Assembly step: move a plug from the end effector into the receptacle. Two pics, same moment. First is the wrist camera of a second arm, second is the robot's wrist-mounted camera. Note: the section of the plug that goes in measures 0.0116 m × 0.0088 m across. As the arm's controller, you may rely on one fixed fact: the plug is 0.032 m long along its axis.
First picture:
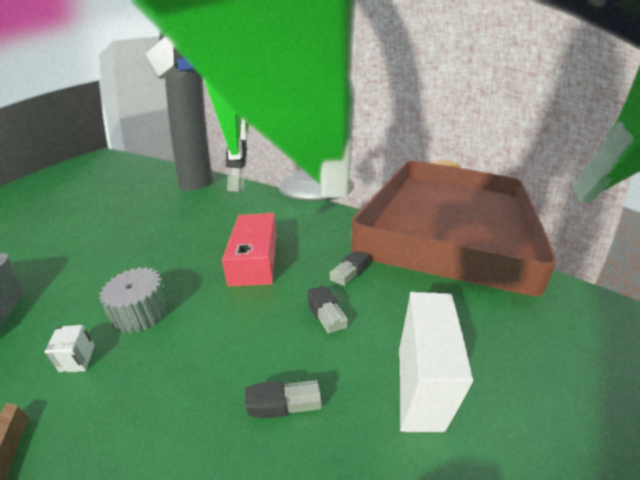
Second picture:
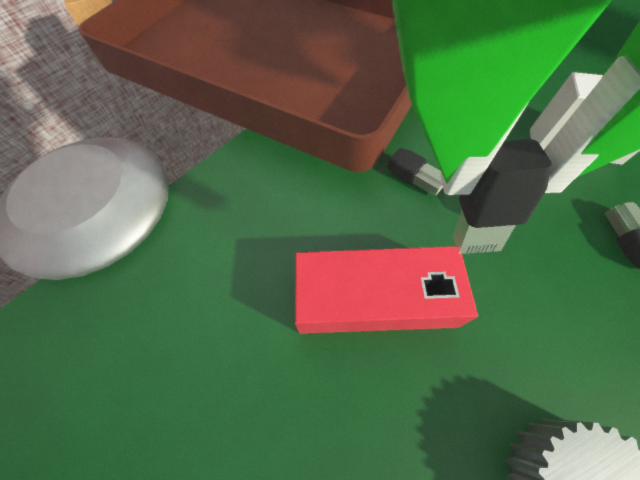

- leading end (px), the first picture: (234, 189)
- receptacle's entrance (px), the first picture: (243, 249)
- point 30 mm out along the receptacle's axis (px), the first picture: (237, 209)
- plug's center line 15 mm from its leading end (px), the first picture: (235, 166)
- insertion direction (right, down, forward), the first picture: [0.02, 0.88, 0.47]
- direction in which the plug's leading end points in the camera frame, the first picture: [-0.13, 0.93, 0.35]
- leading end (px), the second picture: (476, 243)
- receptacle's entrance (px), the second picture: (439, 287)
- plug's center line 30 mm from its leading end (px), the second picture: (511, 163)
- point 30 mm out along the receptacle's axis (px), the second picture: (468, 258)
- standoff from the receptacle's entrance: 4.3 cm
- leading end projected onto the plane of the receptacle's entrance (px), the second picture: (432, 289)
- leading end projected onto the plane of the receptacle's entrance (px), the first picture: (242, 246)
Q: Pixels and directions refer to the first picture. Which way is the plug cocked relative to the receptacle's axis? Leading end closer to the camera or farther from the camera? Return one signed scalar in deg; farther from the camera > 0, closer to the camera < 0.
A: -5
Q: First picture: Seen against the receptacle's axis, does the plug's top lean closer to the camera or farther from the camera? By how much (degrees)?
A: farther, 5 deg
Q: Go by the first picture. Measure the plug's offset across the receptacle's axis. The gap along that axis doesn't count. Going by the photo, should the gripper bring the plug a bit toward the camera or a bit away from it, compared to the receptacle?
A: A bit toward the camera, 3 mm.
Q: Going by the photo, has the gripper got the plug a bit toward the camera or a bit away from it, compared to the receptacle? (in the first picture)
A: A bit away from the camera, 3 mm.
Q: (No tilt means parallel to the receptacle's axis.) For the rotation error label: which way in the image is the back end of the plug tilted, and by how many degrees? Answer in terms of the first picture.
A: Right, 10°
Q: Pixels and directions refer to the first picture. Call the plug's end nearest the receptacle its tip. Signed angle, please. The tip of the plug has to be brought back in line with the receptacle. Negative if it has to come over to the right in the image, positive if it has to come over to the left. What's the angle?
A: -10°
